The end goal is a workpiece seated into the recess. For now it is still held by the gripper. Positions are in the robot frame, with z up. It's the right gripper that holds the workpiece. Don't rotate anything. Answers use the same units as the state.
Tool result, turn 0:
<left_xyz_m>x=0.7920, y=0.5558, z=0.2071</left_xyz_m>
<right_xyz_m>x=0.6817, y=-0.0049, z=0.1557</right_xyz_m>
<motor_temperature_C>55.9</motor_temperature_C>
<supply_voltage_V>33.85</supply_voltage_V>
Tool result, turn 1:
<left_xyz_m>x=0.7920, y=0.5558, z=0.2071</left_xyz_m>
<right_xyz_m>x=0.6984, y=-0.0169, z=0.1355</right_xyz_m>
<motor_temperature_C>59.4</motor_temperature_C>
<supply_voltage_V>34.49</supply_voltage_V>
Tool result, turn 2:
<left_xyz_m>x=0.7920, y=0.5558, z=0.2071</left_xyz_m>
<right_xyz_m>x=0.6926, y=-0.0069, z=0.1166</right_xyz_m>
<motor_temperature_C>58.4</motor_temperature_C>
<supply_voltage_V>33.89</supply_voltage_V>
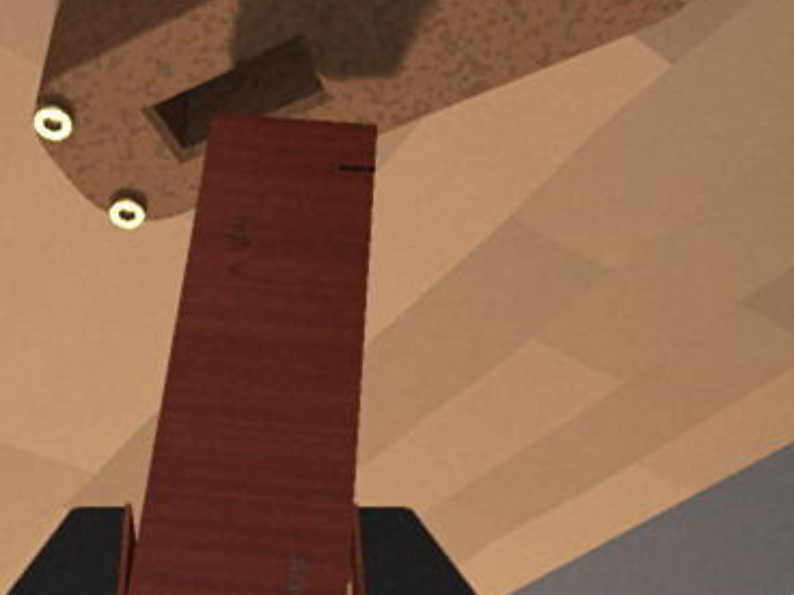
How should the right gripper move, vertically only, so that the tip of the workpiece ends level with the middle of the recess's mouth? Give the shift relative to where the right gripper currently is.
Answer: x=0.0000, y=0.0000, z=-0.0089
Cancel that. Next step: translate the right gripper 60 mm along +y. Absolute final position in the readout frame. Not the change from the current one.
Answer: x=0.6926, y=0.0531, z=0.1166
